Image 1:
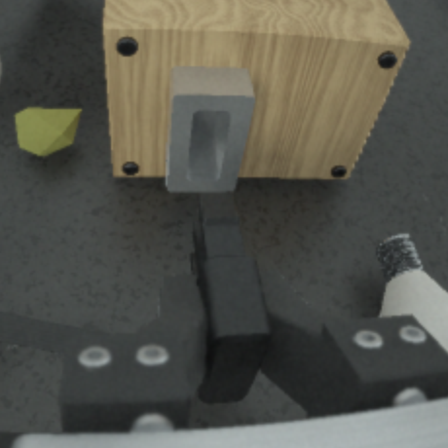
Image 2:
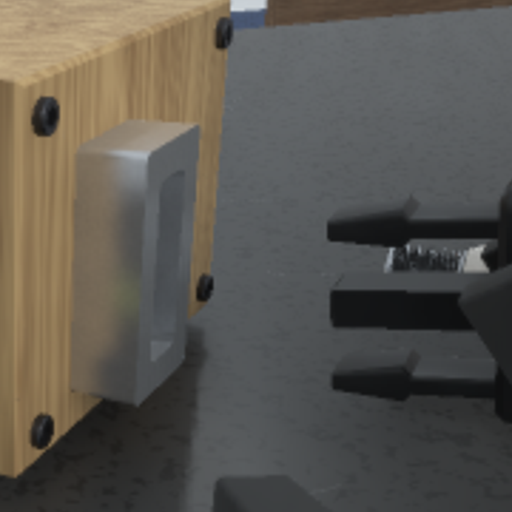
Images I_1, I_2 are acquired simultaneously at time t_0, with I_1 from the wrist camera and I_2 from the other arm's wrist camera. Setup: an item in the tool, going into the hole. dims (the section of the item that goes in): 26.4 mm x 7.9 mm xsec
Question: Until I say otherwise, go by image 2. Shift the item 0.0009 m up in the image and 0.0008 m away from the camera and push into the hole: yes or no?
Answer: No. Tilt the item's rear end 8 deg down in the image, pivoting on its leading end. Then make that move, and guide it straight in.
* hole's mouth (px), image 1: (207, 148)
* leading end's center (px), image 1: (209, 227)
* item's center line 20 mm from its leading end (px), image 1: (221, 298)
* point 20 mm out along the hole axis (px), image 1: (213, 211)
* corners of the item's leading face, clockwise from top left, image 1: (197, 192), (232, 191), (220, 257), (189, 258)
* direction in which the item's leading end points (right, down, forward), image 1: [-0.03, -0.76, 0.65]
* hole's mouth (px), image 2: (167, 266)
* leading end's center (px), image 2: (336, 299)
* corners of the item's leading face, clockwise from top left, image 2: (340, 205), (345, 369), (332, 391), (326, 222)
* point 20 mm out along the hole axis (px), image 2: (308, 287)
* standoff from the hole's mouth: 0.0241 m
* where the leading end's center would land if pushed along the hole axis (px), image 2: (164, 272)
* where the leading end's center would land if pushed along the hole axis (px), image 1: (202, 149)
